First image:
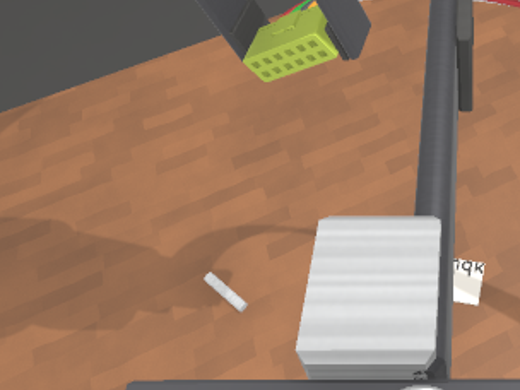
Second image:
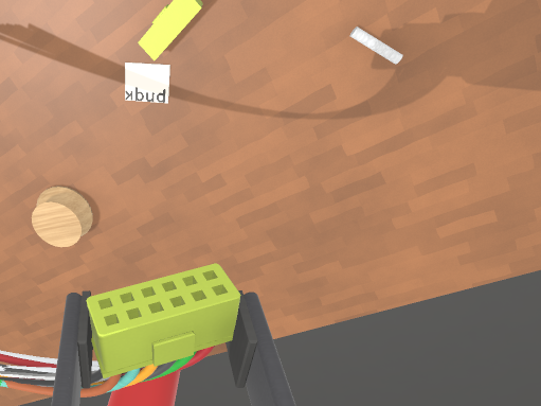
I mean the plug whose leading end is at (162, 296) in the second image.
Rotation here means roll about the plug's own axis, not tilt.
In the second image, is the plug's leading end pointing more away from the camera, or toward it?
toward

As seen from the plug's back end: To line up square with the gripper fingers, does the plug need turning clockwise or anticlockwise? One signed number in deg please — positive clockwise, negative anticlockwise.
-16.8
